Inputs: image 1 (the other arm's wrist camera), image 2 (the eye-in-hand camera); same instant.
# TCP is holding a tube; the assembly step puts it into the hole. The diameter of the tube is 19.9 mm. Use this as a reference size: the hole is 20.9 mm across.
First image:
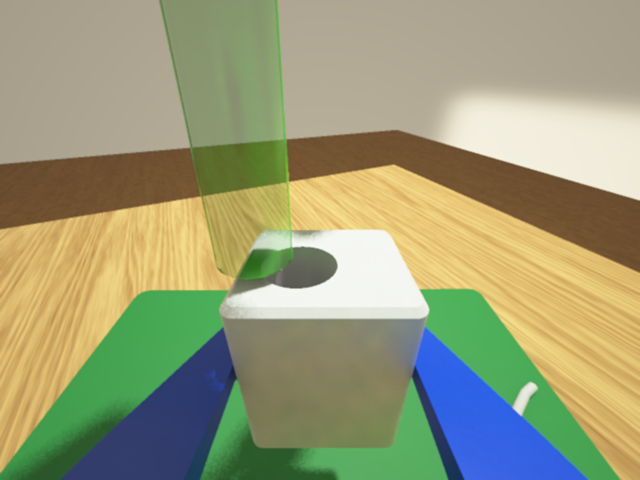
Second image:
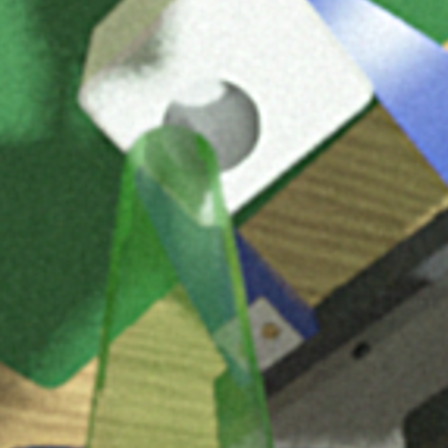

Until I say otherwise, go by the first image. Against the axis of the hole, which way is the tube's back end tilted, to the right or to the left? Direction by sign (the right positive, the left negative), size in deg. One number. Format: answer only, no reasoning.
1
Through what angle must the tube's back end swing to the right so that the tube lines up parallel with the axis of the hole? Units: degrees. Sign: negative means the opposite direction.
-1
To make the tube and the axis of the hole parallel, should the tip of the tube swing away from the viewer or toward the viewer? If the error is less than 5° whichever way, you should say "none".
none
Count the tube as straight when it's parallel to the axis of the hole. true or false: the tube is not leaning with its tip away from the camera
true
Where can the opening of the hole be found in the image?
(299, 264)
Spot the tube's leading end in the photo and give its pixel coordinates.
(256, 260)
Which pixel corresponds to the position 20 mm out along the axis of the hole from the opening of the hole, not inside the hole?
(296, 193)
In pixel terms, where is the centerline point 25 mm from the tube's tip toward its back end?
(243, 163)
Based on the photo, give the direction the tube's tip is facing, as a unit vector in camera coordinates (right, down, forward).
[0.00, 0.91, 0.42]
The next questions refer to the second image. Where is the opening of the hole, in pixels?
(211, 128)
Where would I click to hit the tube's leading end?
(171, 169)
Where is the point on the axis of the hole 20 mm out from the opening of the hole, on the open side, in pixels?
(221, 164)
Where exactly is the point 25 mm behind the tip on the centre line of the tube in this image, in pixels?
(173, 217)
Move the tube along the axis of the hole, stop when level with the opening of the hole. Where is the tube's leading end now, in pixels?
(171, 166)
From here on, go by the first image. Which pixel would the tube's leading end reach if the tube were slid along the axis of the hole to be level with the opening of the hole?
(256, 265)
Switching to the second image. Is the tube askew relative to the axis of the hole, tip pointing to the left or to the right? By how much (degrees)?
1° right
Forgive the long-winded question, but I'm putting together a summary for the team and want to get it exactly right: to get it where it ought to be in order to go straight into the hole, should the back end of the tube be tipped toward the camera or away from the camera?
Away
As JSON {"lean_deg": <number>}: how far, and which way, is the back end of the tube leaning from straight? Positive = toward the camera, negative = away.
{"lean_deg": 2}
